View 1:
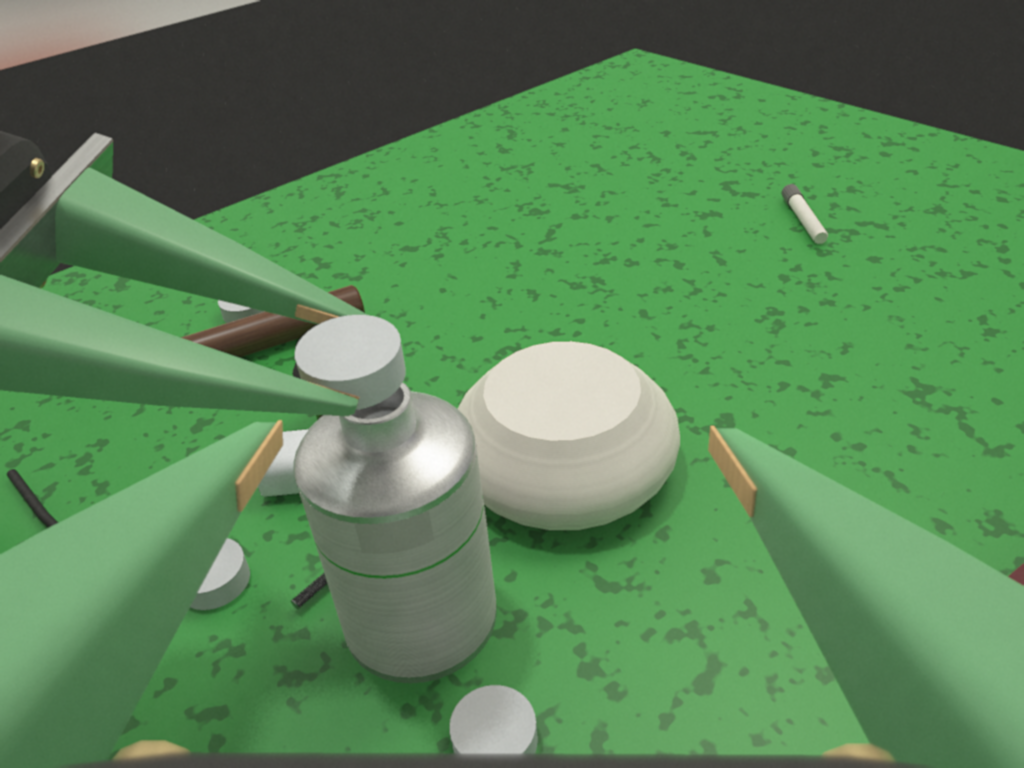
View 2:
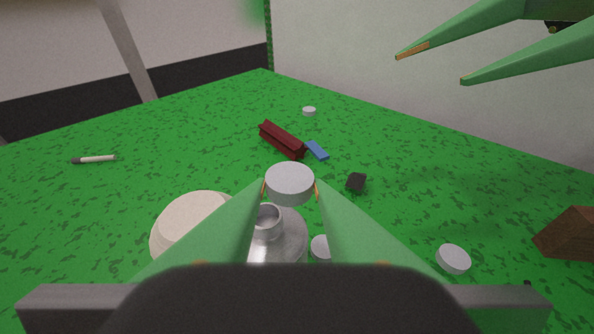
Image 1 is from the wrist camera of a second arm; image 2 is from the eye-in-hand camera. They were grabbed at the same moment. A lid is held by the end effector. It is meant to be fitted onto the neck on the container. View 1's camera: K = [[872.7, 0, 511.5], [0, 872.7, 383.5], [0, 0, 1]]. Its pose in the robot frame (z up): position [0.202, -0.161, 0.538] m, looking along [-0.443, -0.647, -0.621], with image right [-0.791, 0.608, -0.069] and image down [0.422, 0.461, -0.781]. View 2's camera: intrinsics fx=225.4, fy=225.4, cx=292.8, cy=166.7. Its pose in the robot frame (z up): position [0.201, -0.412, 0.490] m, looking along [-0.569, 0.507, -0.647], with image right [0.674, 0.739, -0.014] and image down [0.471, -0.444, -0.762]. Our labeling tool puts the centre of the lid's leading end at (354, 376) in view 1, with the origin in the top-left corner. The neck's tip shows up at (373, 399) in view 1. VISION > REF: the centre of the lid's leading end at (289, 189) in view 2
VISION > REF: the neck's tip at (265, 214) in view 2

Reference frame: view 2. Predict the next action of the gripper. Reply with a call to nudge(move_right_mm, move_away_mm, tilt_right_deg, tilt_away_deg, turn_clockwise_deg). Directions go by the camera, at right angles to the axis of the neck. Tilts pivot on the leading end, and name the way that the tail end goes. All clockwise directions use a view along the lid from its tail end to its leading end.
nudge(-17.1, 0.2, -2, -1, 0)
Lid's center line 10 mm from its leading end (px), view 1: (348, 349)
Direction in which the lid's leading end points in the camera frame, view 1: [0.06, 0.75, 0.65]
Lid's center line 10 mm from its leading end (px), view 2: (289, 177)
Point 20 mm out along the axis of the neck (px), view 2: (262, 194)
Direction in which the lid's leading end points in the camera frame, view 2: [-0.03, 0.77, 0.63]
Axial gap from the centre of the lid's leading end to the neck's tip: 22 mm
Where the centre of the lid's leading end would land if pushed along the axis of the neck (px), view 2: (290, 212)
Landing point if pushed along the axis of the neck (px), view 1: (368, 435)
